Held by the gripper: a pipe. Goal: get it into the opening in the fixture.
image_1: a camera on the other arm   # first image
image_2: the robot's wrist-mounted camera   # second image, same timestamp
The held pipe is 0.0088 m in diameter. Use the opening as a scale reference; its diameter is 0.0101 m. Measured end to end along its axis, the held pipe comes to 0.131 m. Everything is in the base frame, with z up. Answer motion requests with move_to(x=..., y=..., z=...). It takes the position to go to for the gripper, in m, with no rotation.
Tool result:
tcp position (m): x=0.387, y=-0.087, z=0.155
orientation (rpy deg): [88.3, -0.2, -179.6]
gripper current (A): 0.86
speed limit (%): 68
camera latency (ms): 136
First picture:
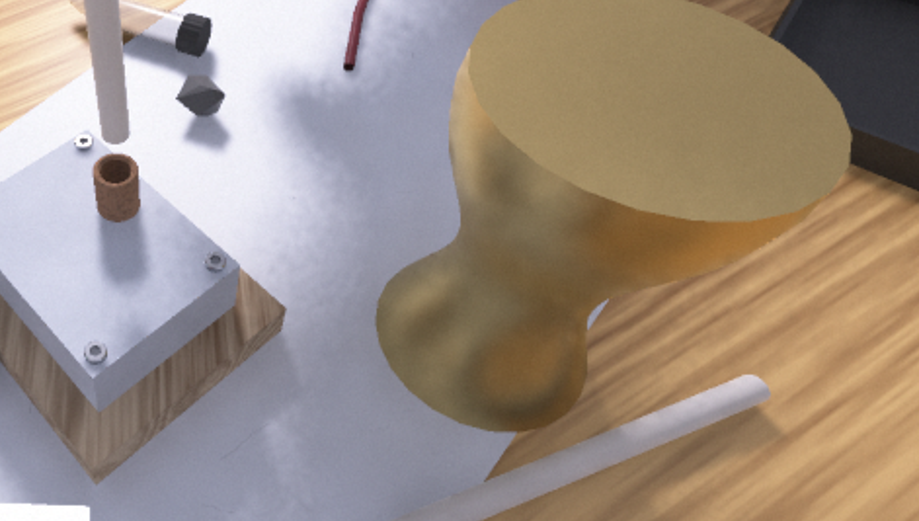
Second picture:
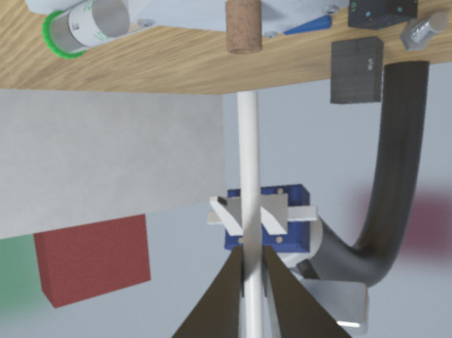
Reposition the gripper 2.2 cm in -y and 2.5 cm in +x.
move_to(x=0.412, y=-0.109, z=0.155)
